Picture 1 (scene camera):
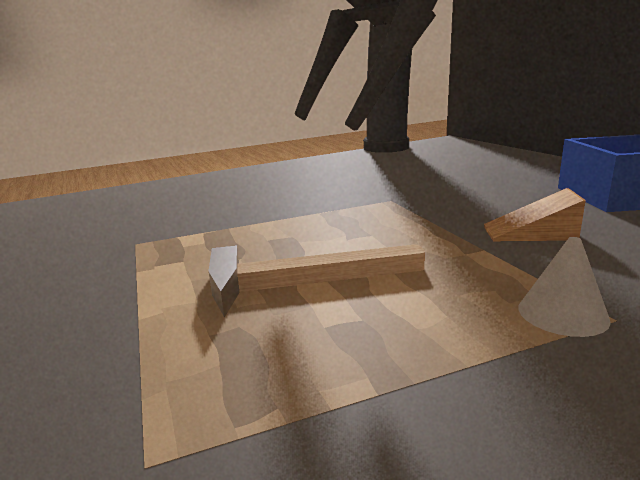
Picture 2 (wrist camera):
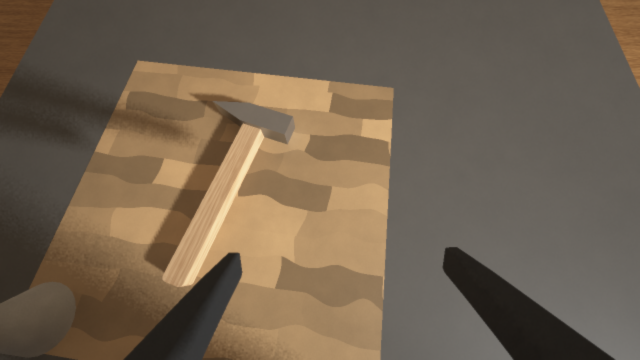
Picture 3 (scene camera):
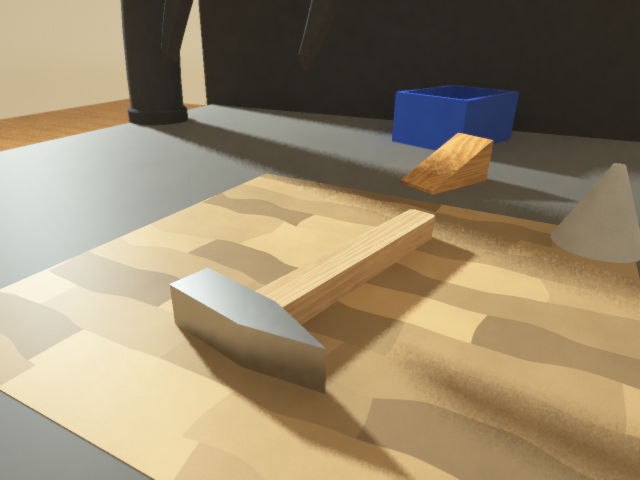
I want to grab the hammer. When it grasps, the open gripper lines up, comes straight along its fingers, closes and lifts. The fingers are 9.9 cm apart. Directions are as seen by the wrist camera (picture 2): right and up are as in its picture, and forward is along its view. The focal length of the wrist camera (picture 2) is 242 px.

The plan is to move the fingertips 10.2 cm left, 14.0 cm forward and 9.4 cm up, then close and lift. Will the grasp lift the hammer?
No.
